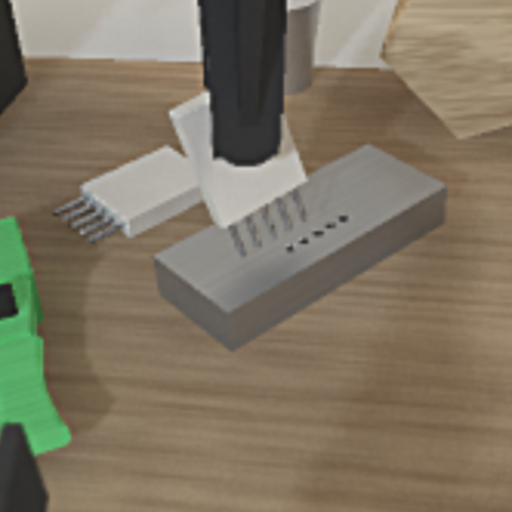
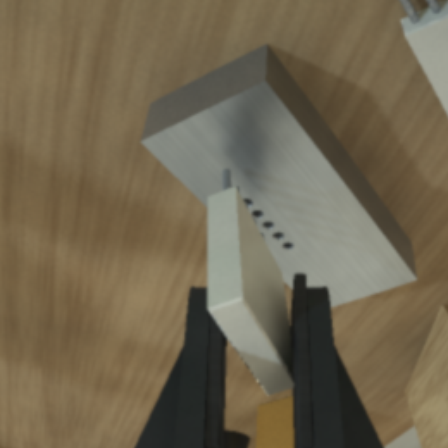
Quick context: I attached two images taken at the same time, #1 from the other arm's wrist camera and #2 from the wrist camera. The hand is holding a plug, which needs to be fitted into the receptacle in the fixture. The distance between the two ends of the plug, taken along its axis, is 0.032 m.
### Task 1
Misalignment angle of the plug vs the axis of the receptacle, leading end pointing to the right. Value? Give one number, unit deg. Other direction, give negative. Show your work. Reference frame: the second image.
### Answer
Leading end at [243, 205]
30 mm back along its center line: [255, 339]
If it were straight, that would be at [232, 371]
The difference has a component of 21.1 px to the right
At about 7.67 px/mm, that's 21.1 / 7.67 = 2.8 mm
Its rear end leans asin(2.8 / 30) = 5° that way, so its leading end points to the left
Answer: -5

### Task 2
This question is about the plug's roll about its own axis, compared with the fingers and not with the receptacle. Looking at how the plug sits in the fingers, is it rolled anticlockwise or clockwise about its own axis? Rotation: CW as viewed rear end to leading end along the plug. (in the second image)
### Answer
anticlockwise

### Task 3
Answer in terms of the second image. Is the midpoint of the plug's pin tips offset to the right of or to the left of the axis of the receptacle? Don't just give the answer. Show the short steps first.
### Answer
Leading end at [243, 205], receptacle at [268, 225]
Gap along the axis ≈ 3.2 mm
Pushed straight in, it lands at [244, 191]
Its miss has a component of 25.0 px to the left
Scale that way ≈ 5.79 px/mm
Offset = 25.0 / 5.79 = 4.3 mm
Answer: left

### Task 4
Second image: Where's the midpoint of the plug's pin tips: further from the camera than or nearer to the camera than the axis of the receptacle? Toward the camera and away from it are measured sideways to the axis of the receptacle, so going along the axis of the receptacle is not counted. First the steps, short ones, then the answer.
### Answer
The second image: leading end at [243, 205], receptacle at [268, 225]
The first image: leading end at [274, 237], receptacle at [317, 232]
Let g be the gap along the axis, d the offset away from the second image's camera, and s the offset to the right in the second image
s ≈ -4.3 mm
In the second image it looks -3.2 mm out along the axis: 0.77 g + 0.63 d + 0.02 s = -3.2
In the first image it looks -8.2 mm across the axis (right is positive): 0.99 d - 0.11 s = -8.2
Solving: g = 3.1 mm, d = -8.8 mm
Answer: nearer

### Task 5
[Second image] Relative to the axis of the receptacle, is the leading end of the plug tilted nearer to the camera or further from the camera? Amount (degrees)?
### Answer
further, 14 degrees

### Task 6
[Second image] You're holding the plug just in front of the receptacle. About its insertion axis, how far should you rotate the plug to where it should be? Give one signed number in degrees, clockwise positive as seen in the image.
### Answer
-10°

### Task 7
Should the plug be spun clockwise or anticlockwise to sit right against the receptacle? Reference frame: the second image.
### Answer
anticlockwise
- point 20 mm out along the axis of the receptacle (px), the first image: [314, 145]
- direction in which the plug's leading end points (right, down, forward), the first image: [0.29, 0.82, 0.50]
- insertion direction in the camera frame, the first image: [0.04, 0.82, 0.57]
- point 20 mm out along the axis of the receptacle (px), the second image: [264, 322]
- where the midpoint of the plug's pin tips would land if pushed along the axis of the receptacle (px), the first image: [275, 250]

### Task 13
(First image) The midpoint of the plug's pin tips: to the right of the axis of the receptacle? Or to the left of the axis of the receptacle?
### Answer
left

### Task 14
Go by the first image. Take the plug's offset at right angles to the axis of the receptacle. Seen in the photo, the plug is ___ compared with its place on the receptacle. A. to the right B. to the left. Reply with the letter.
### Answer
B
